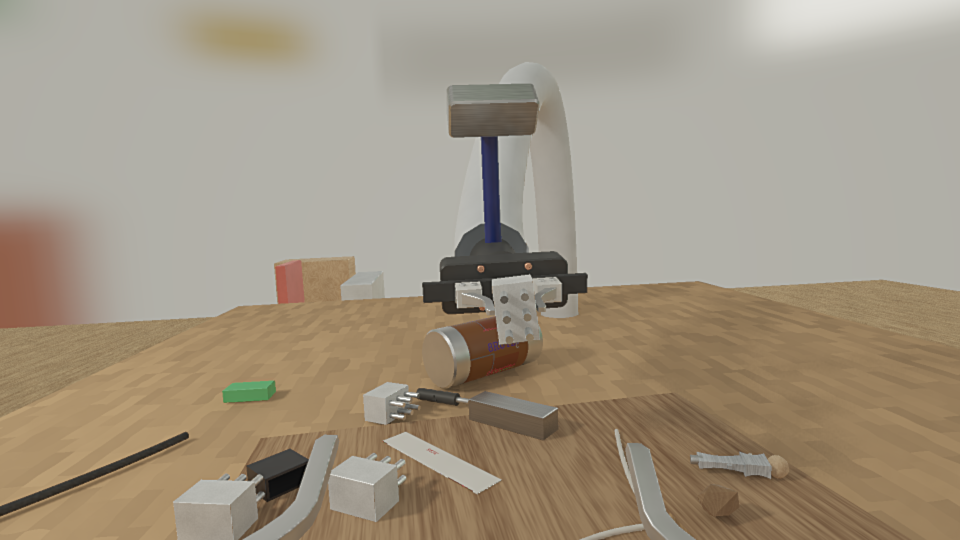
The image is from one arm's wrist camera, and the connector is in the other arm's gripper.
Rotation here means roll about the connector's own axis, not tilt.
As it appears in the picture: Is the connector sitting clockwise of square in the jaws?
no
